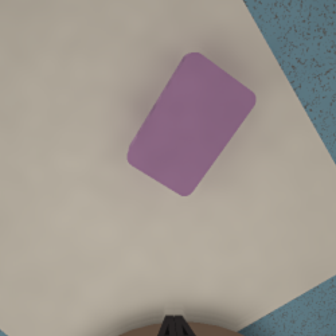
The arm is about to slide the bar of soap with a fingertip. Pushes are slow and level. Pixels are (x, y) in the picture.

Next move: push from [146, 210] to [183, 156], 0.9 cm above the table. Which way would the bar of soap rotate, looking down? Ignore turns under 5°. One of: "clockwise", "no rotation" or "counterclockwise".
counterclockwise
